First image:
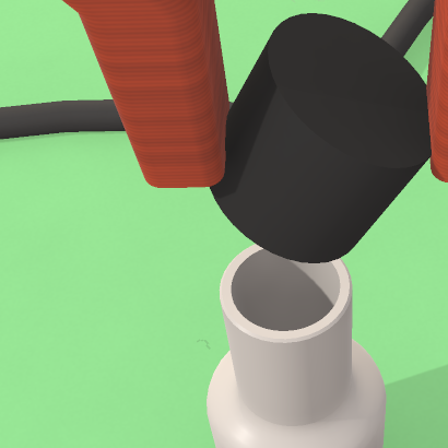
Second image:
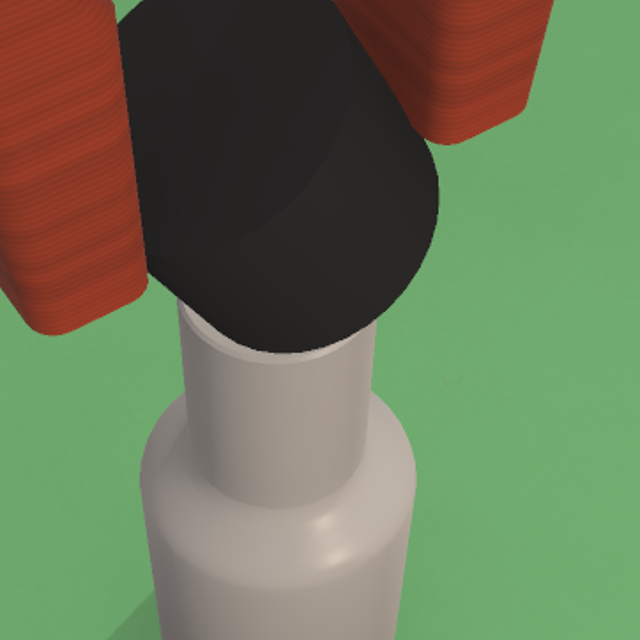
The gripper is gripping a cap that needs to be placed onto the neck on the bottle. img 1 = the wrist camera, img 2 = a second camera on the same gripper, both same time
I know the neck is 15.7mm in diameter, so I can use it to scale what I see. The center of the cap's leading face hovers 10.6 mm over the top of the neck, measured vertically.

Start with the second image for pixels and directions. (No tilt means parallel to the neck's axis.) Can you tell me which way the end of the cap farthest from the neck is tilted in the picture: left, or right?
Left
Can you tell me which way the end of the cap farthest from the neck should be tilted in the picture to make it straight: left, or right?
Right
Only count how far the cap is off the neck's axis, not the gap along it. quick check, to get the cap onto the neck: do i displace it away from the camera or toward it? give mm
away from the camera, 4.3 mm
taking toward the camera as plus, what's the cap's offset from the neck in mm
+4.3 mm
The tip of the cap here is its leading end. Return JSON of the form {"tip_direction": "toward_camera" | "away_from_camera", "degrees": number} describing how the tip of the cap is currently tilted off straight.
{"tip_direction": "away_from_camera", "degrees": 16.8}
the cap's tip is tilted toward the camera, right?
no
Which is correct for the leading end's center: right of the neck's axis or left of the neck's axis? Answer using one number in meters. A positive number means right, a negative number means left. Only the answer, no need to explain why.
0.0022
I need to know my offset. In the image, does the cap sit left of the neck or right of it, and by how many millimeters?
Right of it, 2.2 mm
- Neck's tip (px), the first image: (285, 286)
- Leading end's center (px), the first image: (286, 192)
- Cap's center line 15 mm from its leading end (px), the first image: (352, 96)
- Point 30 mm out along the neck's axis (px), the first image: (265, 77)
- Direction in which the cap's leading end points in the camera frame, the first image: [-0.46, 0.45, 0.76]
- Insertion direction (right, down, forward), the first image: [0.03, 0.51, 0.86]
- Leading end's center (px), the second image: (307, 223)
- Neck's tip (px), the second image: (277, 281)
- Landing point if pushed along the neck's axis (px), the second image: (305, 325)
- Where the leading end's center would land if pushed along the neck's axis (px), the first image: (291, 254)
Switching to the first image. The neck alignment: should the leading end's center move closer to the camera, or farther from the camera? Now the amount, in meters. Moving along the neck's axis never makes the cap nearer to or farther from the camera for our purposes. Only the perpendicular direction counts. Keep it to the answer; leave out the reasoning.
Closer, 0.0047 m
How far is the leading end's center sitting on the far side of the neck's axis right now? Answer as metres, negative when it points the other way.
0.0047
